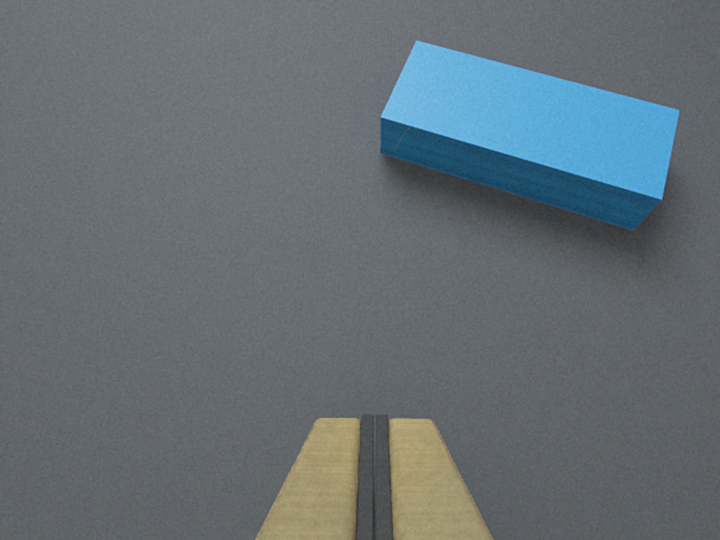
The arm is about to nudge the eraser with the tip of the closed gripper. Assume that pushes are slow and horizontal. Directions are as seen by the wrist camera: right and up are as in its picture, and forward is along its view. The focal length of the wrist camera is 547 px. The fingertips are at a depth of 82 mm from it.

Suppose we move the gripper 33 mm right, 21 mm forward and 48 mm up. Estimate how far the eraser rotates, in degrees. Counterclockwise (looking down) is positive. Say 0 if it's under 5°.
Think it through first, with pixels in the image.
The push goes from (374, 440) to (546, 149).
In the image, it goes mostly up.
The center of mass is at (521, 132). Projected to the push's height, it's at (523, 128).
The push's line passes right of the center of mass.
Pushing up, right of the center of mass, turns it counterclockwise.
Answer: 22

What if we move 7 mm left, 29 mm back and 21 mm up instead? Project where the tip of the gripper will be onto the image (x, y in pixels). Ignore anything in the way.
(309, 311)
